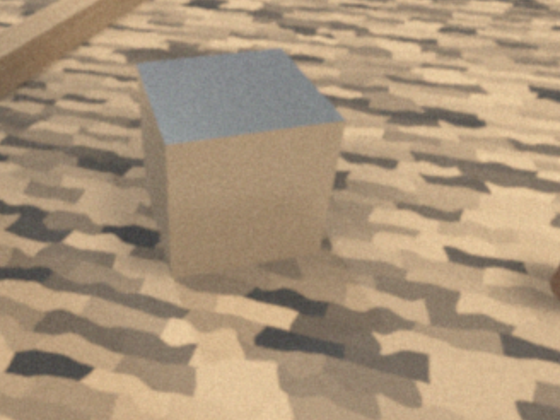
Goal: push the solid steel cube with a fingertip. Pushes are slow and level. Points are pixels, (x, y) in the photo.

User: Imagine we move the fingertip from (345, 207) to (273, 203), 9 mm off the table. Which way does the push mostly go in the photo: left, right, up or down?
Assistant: left

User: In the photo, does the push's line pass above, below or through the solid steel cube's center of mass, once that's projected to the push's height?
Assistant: Through it

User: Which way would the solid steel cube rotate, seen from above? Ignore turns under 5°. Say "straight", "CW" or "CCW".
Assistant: straight
